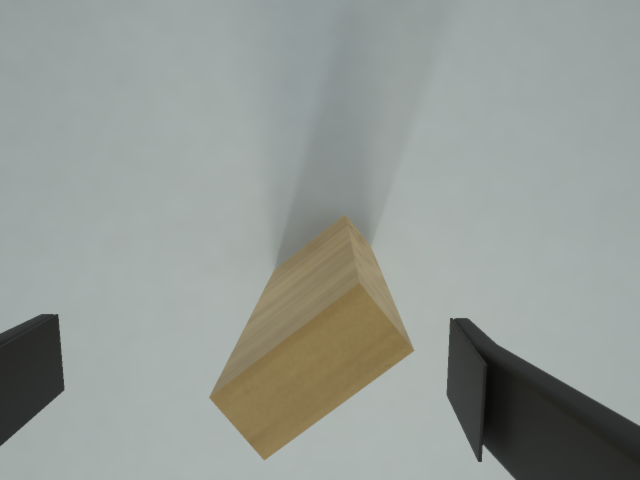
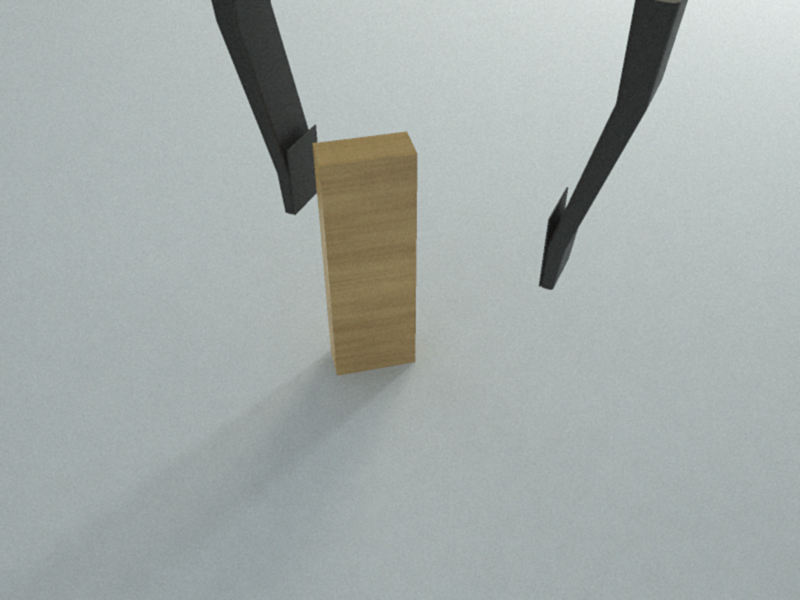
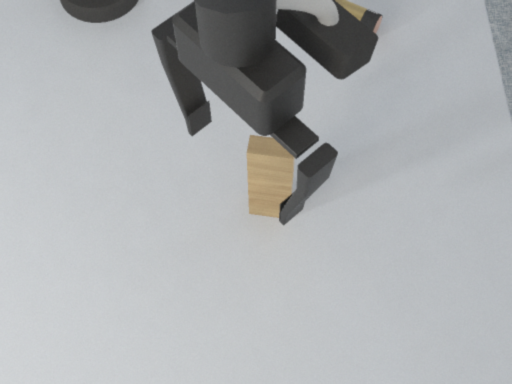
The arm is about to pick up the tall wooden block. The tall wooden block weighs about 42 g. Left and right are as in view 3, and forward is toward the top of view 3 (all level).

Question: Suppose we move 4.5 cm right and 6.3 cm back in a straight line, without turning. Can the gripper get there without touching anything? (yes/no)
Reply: no
